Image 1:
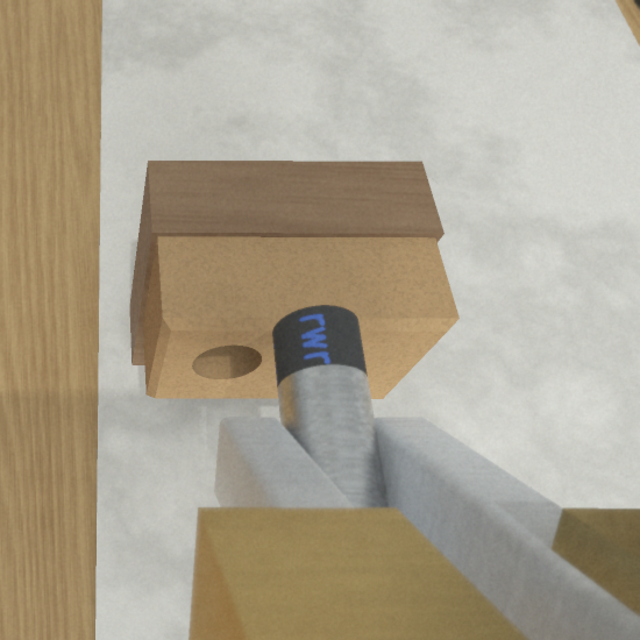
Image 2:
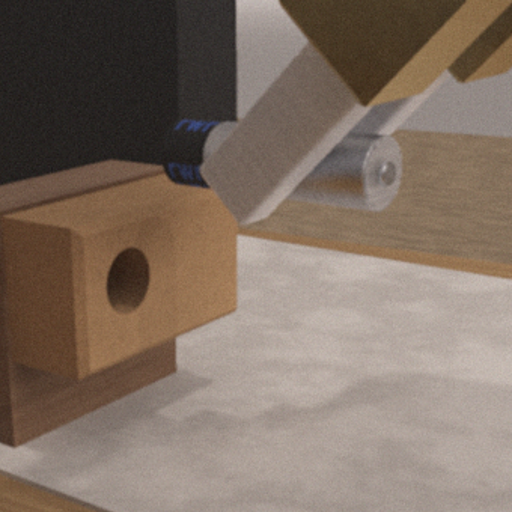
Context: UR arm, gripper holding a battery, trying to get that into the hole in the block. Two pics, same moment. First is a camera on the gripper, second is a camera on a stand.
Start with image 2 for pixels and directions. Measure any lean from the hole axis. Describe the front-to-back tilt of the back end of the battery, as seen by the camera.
Leaning toward the camera

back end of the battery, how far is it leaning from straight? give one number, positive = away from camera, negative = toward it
-3°

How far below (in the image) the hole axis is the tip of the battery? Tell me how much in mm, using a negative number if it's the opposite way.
-29.7

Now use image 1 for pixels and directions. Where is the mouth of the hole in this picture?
[226, 363]

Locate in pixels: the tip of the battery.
[314, 327]

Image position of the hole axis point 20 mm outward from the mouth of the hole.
[236, 446]

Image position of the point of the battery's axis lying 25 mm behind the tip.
[331, 459]

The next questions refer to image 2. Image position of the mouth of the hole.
[128, 281]

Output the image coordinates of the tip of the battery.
[181, 151]

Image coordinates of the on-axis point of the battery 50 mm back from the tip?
[384, 173]

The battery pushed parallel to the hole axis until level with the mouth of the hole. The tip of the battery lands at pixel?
[148, 148]

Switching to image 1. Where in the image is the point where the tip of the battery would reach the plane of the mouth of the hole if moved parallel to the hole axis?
[306, 284]

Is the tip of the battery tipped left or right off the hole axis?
right

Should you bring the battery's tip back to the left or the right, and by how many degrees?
The left, 3°
